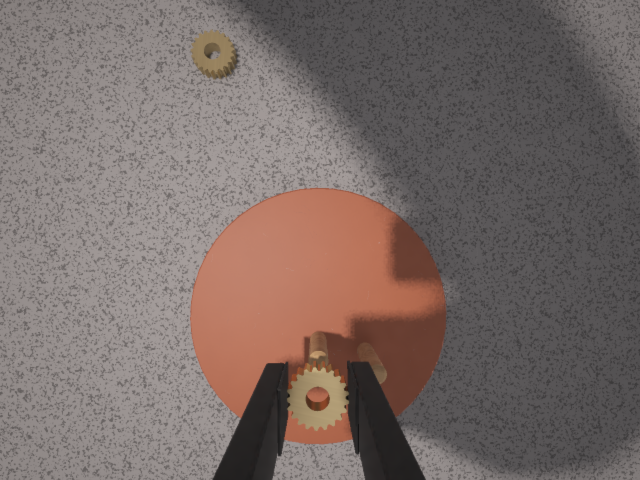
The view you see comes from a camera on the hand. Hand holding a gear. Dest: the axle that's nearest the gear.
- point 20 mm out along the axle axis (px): [318, 381]
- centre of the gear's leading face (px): [317, 390]
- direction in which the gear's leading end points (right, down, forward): [-0.03, 0.01, 1.00]
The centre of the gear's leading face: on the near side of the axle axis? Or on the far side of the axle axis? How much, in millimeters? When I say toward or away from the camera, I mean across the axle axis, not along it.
9.4 mm to the far side
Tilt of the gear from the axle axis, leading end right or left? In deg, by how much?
0 degrees
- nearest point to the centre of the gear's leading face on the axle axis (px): [318, 368]
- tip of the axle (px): [318, 362]
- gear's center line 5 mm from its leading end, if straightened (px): [317, 396]
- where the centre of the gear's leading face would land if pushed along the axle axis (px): [317, 382]
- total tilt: 0 degrees
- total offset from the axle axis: 9.4 mm
